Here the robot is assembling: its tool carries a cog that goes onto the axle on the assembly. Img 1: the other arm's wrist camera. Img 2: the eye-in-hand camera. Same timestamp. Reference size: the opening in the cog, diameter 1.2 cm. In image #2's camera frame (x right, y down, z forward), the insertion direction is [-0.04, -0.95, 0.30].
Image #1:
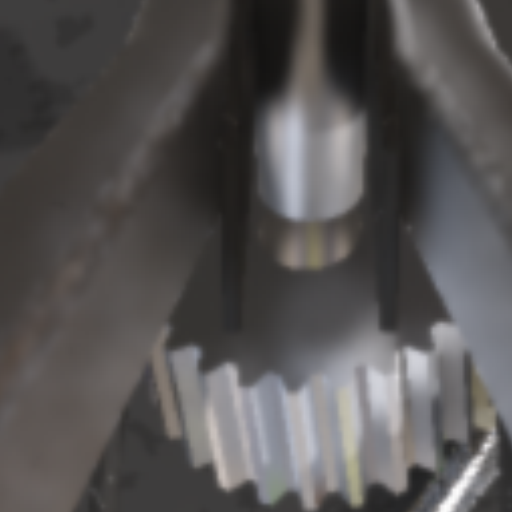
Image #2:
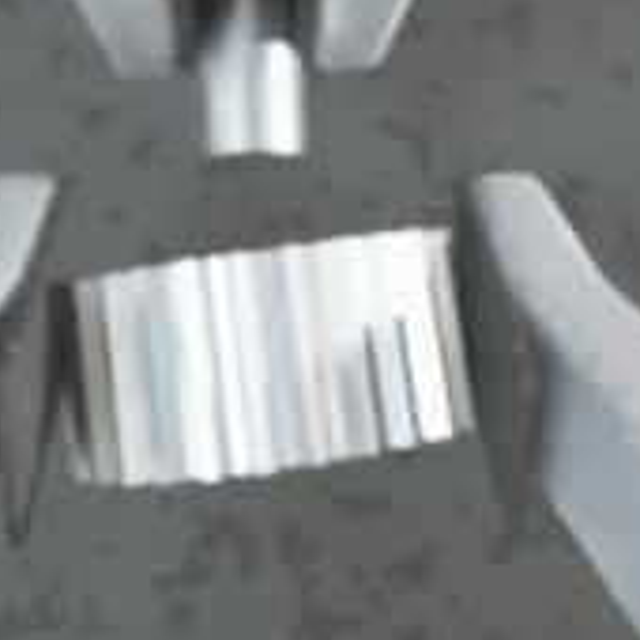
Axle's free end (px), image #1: (310, 184)
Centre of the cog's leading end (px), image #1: (310, 227)
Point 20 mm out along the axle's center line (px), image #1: (310, 323)
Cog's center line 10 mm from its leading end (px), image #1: (318, 288)
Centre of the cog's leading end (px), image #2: (256, 259)
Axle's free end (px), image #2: (252, 160)
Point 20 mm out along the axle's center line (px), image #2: (260, 352)
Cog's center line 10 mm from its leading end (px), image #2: (269, 354)
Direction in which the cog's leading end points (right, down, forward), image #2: [-0.14, -0.97, 0.21]
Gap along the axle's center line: 10 mm
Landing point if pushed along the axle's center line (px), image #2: (253, 168)
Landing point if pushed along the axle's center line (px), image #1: (310, 157)
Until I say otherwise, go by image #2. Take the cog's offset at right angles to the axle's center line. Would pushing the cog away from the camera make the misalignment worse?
Yes
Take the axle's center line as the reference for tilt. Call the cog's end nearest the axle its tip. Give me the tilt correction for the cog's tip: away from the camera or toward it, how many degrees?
Away from the camera, 5°
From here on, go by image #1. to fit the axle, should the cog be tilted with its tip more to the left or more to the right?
right
